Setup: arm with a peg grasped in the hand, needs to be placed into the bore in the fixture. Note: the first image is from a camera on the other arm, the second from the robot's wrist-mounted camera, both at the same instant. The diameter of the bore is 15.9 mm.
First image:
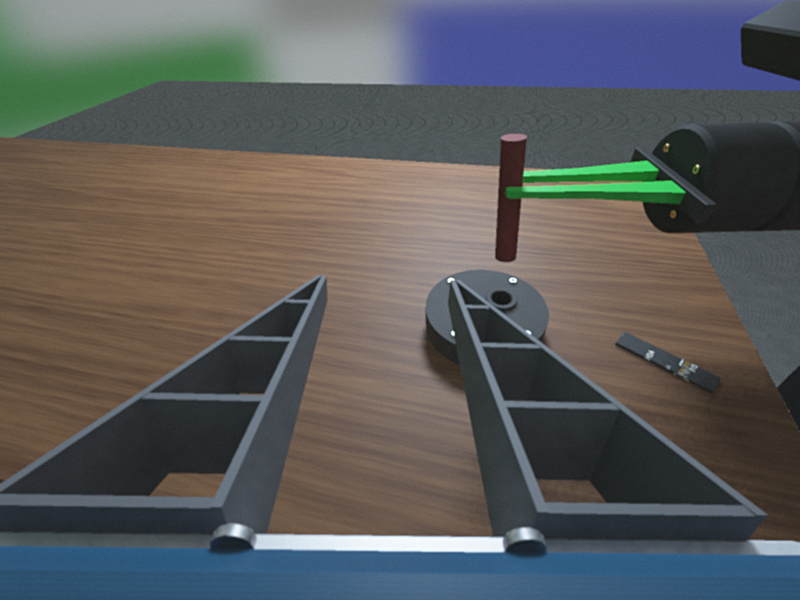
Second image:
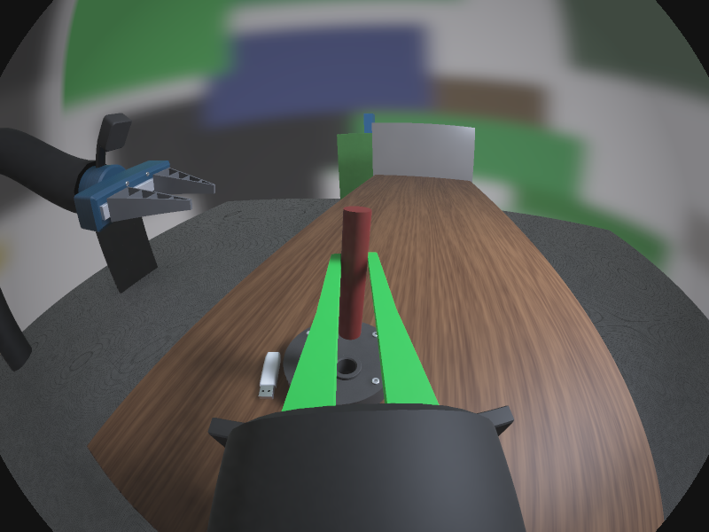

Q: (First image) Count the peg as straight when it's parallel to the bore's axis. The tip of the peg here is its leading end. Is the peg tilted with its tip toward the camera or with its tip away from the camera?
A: It's tilted 4.3° with its tip toward the camera.
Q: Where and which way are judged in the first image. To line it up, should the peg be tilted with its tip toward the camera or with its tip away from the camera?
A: Tilt it 4.3° with its tip away from the camera.
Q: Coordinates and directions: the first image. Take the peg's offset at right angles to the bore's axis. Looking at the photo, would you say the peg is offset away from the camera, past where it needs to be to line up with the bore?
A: Yes
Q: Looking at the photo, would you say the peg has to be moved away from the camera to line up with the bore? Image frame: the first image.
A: No
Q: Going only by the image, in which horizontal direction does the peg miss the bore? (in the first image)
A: Leftward
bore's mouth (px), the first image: [501, 297]
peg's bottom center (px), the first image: [505, 257]
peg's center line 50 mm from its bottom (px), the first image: [510, 192]
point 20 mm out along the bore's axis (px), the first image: [504, 278]
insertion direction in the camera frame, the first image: [0.05, 0.74, 0.67]
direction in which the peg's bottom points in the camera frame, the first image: [0.10, 0.80, 0.60]
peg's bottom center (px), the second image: [349, 332]
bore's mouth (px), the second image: [345, 365]
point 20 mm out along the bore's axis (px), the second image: [344, 349]
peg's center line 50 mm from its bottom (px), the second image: [353, 267]
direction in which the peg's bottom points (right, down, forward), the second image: [-0.06, 0.90, 0.43]
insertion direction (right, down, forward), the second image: [0.04, 0.88, 0.48]
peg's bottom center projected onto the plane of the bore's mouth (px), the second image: [351, 364]
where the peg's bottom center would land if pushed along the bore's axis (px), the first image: [499, 293]
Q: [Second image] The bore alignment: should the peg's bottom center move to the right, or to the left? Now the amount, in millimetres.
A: left, 4.8 mm
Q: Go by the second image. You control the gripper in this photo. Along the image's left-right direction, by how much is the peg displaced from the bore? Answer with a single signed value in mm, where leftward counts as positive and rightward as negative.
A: -4.8 mm
